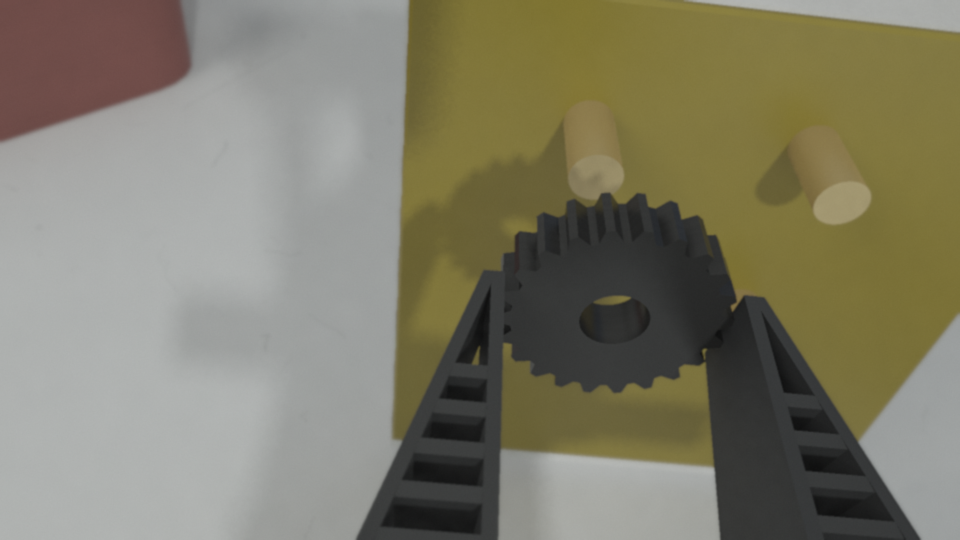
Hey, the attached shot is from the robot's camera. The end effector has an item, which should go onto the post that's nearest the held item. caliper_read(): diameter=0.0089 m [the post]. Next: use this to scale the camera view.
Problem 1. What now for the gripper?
It's lined up and straight, so guide it straight on.
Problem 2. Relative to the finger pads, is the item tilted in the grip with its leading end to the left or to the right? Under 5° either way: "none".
none
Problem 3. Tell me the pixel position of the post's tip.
(595, 177)
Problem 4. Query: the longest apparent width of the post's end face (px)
56 px
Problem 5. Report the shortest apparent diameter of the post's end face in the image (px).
44 px
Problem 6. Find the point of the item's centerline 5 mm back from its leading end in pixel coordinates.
(612, 307)
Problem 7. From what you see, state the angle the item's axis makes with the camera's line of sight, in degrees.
45°
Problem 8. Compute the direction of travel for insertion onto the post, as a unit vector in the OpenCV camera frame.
[0.03, -0.69, 0.73]
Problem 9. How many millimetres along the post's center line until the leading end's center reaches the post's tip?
24 mm
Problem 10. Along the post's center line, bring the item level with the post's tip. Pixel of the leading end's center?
(596, 177)
